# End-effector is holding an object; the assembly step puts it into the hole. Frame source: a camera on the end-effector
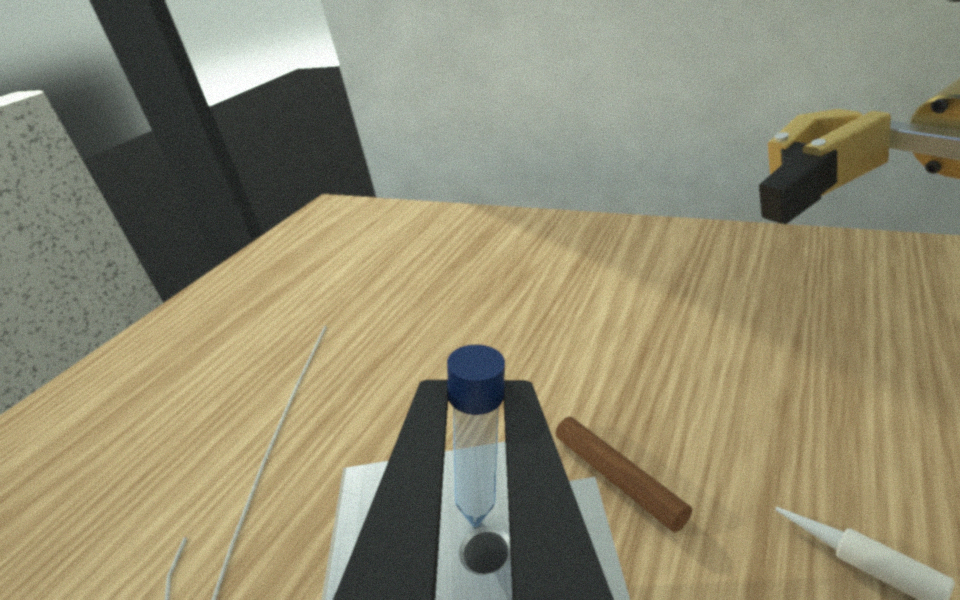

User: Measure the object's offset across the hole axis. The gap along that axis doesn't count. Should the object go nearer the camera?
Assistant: Yes
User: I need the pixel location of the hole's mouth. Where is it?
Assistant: x=485, y=549
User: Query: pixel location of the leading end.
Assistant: x=475, y=522
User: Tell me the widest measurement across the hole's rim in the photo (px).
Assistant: 46 px
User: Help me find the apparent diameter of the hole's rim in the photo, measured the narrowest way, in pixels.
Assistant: 41 px
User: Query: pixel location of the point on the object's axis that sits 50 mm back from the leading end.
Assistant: x=476, y=373
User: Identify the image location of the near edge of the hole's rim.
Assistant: x=491, y=570
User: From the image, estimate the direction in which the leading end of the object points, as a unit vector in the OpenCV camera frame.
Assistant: [-0.01, 0.85, 0.53]
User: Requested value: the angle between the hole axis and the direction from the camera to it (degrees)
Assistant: 33.8 degrees
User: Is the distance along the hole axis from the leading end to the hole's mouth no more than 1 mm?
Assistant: yes
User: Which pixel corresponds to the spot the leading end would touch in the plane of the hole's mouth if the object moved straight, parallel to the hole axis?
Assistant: x=475, y=523
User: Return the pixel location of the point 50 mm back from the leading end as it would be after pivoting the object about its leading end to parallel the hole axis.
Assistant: x=436, y=380
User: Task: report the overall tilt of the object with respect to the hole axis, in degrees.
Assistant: 10.0 degrees
